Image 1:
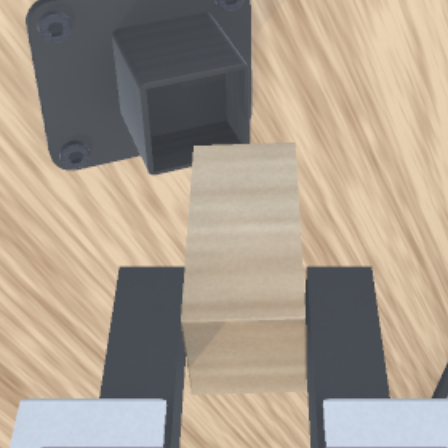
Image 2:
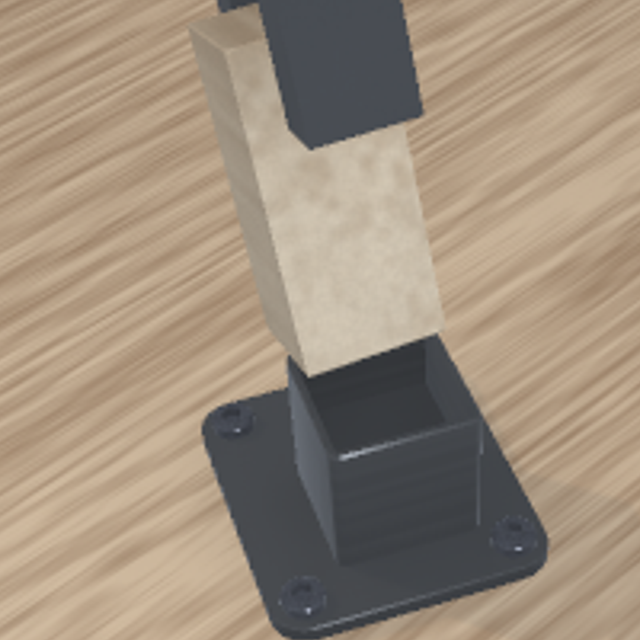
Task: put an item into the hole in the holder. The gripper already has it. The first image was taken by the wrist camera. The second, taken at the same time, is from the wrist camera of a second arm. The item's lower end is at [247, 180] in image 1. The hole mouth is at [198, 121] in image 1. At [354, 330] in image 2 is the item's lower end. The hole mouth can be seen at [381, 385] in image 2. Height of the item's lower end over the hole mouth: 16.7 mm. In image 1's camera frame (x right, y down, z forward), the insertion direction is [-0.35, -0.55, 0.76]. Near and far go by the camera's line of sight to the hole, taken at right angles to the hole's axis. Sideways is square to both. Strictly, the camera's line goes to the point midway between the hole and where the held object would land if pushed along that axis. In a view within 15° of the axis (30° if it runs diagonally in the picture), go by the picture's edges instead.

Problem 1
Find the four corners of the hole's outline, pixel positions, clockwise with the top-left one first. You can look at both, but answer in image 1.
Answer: [146, 89], [244, 69], [246, 150], [154, 172]
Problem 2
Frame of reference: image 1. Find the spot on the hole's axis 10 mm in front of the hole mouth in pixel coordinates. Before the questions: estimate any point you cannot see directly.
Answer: [213, 147]
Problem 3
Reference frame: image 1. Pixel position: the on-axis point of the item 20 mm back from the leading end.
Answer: [246, 253]
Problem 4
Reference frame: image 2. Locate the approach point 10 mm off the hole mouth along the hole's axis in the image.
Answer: [379, 335]
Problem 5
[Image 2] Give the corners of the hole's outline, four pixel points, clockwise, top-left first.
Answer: [292, 357], [424, 322], [474, 414], [335, 452]
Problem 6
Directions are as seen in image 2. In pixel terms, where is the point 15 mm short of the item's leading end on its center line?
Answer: [330, 228]
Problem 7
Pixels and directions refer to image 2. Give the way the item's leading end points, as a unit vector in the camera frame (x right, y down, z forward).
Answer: [0.21, 0.84, 0.50]
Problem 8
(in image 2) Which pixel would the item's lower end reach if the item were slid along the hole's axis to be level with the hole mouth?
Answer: [359, 415]
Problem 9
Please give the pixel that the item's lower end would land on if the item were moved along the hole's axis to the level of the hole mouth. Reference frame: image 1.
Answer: [220, 136]
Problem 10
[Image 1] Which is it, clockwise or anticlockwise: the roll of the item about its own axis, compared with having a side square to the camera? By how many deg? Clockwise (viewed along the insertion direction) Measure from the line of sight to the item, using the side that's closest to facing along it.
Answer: 3 deg anticlockwise
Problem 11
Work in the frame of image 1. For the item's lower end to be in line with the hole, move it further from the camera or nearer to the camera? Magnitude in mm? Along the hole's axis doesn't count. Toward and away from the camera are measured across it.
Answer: 6 mm nearer
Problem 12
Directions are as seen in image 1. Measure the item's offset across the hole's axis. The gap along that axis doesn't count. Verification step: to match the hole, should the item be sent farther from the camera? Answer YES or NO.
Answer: NO
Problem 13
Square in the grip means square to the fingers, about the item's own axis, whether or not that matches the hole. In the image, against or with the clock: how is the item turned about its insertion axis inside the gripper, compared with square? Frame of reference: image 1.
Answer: against the clock
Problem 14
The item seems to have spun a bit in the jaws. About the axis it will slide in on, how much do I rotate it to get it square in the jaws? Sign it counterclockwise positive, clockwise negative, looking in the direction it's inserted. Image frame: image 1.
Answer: -3°
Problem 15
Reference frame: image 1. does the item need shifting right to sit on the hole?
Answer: no
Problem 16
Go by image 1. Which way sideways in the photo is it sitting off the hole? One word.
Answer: right
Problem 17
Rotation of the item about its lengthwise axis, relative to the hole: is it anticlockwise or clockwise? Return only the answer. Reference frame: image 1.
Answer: anticlockwise
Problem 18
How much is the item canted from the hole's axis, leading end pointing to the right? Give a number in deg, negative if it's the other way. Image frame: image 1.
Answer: +20
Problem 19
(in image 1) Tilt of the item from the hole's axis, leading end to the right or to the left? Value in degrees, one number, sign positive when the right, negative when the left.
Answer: +20
